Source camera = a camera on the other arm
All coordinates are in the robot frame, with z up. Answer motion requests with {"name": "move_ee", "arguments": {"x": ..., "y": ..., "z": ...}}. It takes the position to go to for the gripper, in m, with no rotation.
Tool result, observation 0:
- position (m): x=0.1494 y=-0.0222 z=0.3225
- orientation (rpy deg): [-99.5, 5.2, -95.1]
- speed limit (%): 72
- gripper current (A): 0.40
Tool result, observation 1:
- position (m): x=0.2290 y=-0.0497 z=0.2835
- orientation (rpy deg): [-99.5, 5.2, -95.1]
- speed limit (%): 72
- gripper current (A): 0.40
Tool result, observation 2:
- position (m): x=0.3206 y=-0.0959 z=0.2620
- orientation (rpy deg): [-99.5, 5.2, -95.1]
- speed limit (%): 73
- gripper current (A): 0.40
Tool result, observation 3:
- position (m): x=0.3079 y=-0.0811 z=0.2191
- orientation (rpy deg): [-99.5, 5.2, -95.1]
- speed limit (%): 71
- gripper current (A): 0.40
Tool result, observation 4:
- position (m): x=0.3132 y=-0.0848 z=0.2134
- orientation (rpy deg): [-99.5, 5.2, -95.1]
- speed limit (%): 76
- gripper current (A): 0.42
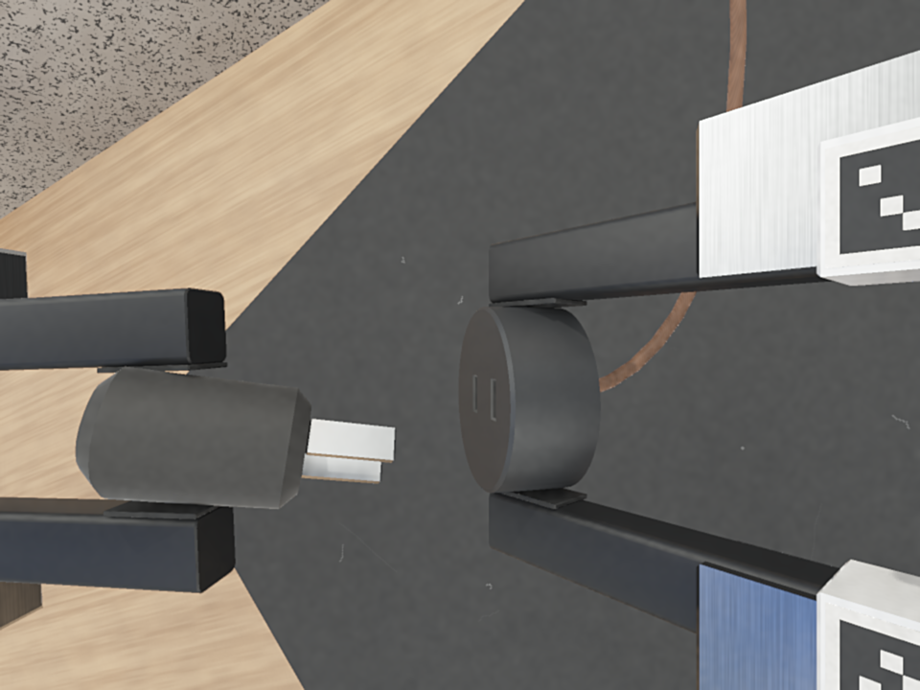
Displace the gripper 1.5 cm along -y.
{"name": "move_ee", "arguments": {"x": 0.3132, "y": -0.0998, "z": 0.2134}}
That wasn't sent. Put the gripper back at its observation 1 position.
{"name": "move_ee", "arguments": {"x": 0.2290, "y": -0.0497, "z": 0.2835}}
